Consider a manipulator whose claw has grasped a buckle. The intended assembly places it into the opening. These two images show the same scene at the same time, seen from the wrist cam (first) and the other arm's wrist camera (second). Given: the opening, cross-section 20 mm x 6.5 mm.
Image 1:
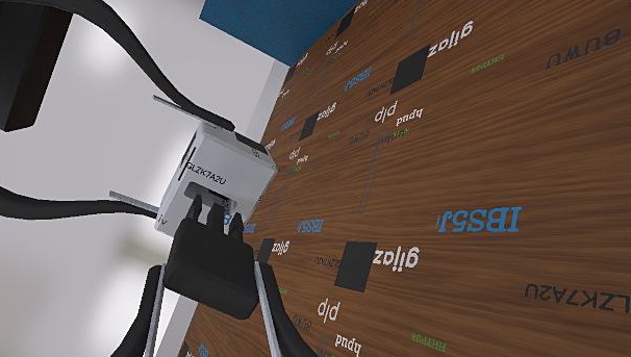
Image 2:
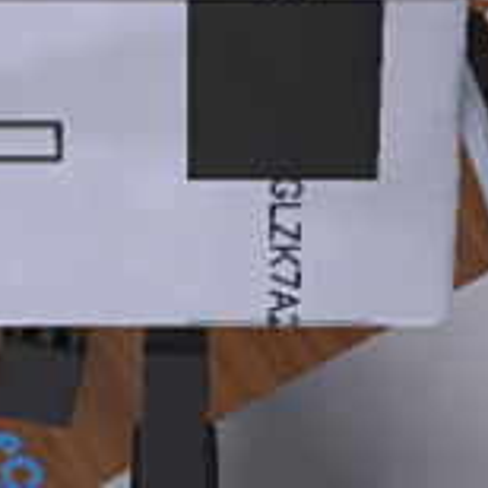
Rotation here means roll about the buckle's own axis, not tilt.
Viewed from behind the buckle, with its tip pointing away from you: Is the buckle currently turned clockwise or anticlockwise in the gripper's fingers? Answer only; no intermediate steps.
clockwise

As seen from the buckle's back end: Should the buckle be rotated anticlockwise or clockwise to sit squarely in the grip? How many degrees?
27° anticlockwise

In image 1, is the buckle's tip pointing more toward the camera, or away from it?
away

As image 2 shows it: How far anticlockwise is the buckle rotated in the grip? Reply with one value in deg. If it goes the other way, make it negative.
27
